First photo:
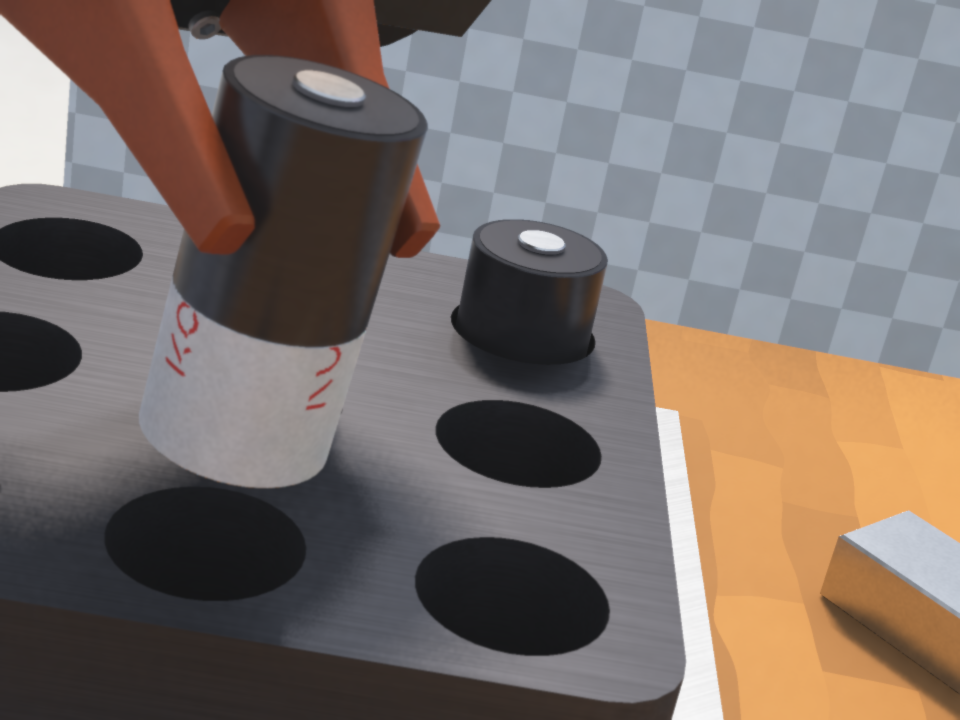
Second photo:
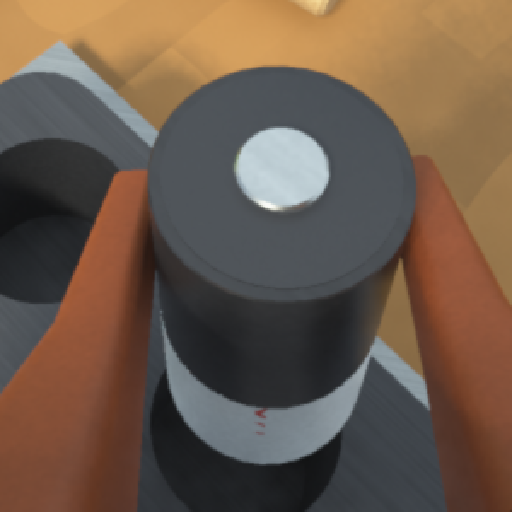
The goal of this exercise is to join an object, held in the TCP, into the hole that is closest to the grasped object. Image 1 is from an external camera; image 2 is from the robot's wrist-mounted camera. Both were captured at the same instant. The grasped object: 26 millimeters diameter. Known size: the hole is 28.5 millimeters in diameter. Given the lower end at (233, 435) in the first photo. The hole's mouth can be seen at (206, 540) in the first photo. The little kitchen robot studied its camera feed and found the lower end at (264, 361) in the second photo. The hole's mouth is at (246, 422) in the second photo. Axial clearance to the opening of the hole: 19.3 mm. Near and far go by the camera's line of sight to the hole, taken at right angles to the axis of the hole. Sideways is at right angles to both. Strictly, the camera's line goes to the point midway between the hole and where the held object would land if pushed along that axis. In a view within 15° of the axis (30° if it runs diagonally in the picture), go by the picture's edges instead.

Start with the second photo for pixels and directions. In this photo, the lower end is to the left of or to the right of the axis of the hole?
Left
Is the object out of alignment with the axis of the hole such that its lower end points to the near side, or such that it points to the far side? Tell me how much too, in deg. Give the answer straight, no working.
1 deg to the near side
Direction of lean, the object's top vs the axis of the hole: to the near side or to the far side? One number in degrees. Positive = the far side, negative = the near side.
1
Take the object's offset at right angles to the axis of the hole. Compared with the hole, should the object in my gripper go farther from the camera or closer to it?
It should go closer to the camera.
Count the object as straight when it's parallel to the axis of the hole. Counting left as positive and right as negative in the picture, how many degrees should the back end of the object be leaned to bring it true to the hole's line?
-7°
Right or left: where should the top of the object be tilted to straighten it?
right
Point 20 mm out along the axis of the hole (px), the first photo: (221, 419)
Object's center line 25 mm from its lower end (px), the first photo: (278, 273)
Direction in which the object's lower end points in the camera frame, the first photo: [-0.29, 0.86, 0.42]
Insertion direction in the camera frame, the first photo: [-0.17, 0.88, 0.44]
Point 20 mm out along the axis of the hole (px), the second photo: (265, 385)
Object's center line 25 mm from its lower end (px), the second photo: (271, 282)
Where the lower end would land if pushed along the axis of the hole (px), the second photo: (246, 398)
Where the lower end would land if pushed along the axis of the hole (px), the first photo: (219, 552)
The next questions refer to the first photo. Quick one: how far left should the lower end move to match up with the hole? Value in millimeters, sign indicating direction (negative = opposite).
2.0
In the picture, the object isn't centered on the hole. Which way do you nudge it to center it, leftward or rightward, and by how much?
Leftward, 2.0 mm
